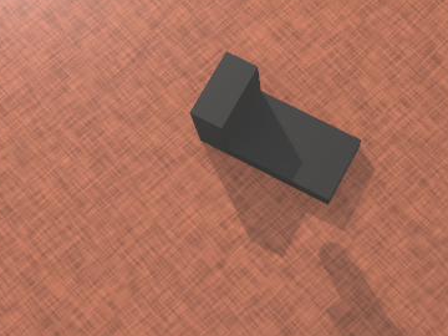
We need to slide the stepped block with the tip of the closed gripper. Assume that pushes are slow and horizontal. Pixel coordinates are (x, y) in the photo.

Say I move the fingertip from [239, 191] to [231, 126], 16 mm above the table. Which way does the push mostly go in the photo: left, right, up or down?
up

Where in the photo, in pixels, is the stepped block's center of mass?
[259, 124]

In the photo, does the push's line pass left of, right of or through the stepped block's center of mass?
Left of it

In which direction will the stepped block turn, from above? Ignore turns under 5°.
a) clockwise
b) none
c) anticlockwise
a
